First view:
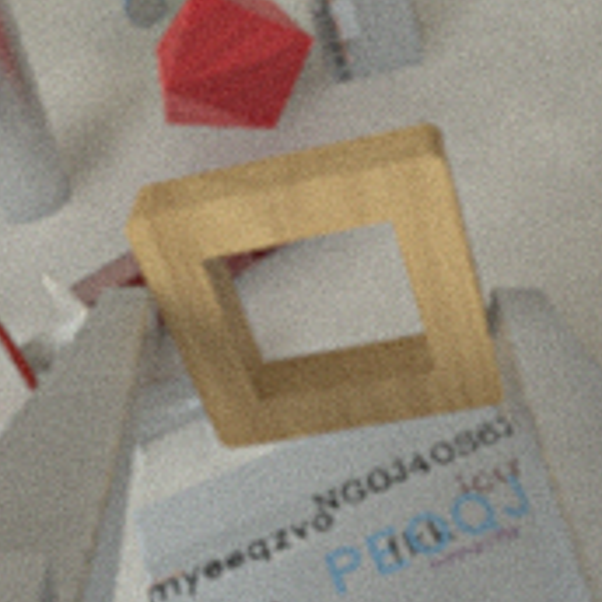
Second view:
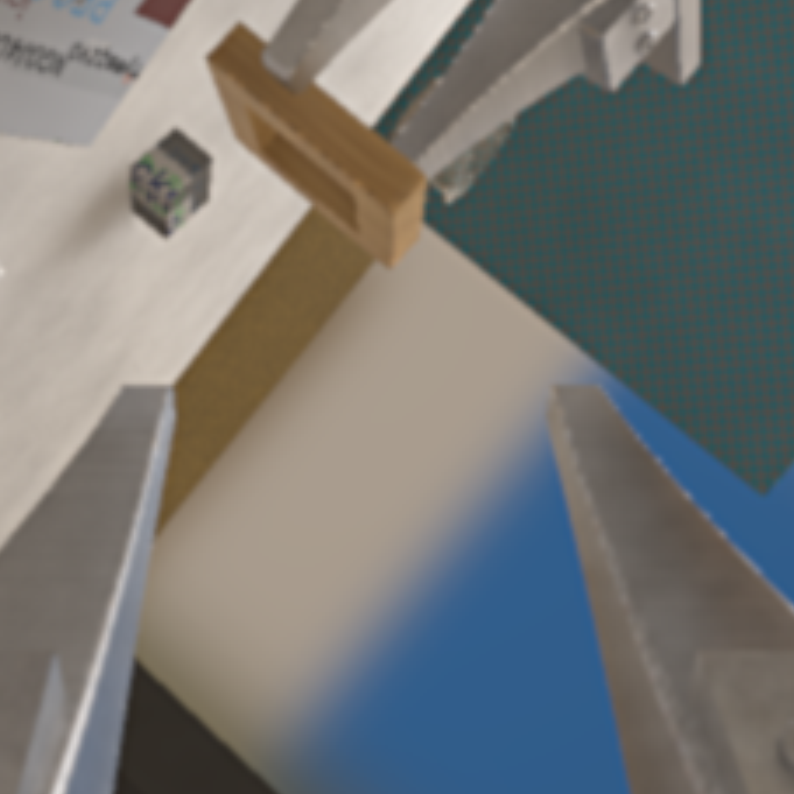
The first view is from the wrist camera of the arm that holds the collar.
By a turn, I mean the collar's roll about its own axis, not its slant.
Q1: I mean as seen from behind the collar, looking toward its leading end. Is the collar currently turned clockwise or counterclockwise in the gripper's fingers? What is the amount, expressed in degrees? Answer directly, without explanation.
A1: 17° counterclockwise
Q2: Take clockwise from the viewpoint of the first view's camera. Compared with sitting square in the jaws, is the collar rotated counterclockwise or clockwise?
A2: counterclockwise
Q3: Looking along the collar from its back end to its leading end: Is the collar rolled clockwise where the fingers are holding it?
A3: no
